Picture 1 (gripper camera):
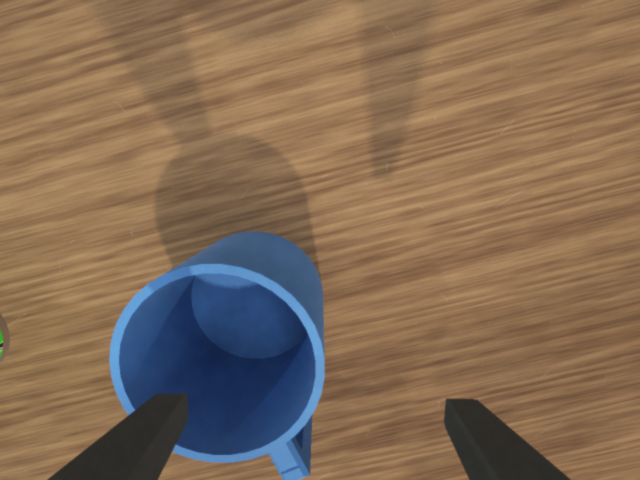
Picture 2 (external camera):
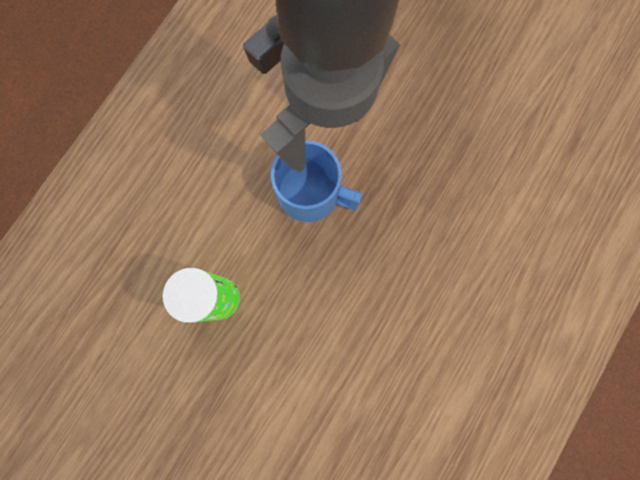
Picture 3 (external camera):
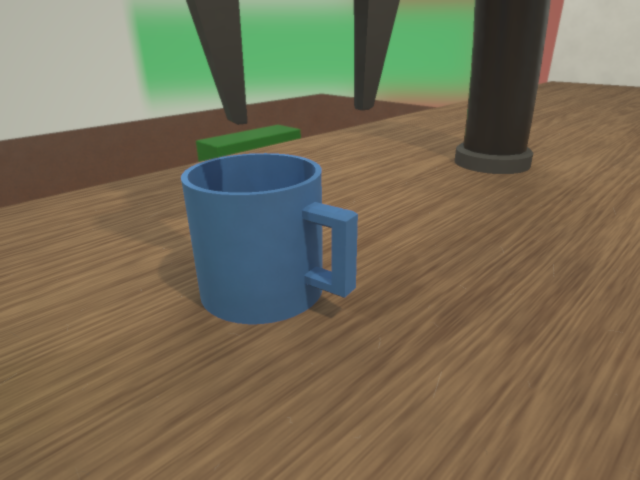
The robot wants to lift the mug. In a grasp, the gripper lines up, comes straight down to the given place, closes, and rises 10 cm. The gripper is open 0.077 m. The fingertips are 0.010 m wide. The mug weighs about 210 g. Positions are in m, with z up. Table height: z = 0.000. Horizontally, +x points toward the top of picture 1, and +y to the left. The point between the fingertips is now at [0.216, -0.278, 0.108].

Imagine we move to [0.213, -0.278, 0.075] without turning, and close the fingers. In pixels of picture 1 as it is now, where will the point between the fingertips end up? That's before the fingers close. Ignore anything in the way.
[317, 363]

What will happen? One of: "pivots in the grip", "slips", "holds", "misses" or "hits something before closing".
holds
